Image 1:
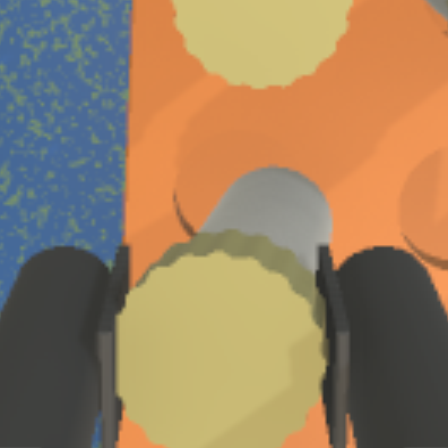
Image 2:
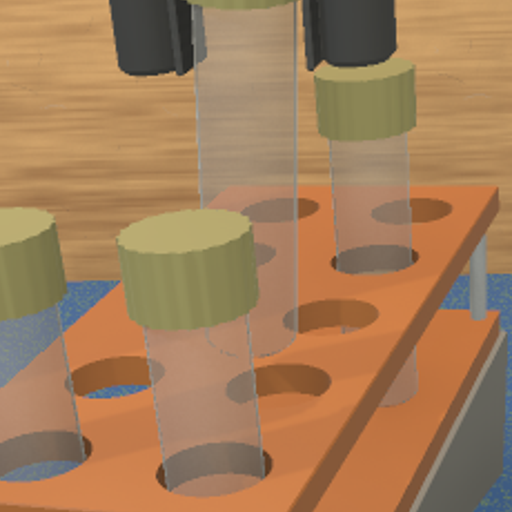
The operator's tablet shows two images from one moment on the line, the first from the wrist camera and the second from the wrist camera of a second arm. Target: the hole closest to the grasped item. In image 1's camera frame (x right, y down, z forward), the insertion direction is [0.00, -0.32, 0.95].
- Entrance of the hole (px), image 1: (239, 195)
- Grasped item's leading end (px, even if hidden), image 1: (274, 223)
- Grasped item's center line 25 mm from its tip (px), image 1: (262, 252)
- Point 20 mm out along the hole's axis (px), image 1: (241, 226)
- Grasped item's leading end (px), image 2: (251, 337)
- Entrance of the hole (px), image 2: (278, 385)
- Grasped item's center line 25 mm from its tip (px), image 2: (249, 230)
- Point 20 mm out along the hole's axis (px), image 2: (269, 299)
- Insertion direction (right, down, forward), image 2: [0.10, 0.84, 0.53]
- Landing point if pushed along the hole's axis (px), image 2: (255, 380)
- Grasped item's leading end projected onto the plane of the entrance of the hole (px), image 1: (272, 208)
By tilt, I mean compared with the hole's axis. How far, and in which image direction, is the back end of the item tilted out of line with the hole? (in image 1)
6° to the left
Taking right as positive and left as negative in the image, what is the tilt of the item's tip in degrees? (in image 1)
6°
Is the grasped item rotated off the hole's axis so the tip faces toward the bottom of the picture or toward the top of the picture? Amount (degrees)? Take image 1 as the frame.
5 degrees down
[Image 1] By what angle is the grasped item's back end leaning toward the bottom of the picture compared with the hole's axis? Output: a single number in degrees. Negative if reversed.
-5
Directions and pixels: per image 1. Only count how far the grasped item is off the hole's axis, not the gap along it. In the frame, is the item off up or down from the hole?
down
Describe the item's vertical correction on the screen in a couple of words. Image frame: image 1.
Move it up
